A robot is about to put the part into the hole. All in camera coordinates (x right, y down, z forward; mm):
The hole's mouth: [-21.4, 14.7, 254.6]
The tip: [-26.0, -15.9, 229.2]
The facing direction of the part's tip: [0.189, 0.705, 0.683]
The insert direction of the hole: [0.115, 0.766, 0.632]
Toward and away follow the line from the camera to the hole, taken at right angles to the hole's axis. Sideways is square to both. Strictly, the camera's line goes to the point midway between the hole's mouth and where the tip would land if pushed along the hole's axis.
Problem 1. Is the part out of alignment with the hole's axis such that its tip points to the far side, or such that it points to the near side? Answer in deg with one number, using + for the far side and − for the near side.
3

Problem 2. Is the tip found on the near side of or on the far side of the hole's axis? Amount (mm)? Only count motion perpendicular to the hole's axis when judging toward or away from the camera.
near side, 0.1 mm

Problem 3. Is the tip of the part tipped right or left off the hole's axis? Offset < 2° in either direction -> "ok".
right
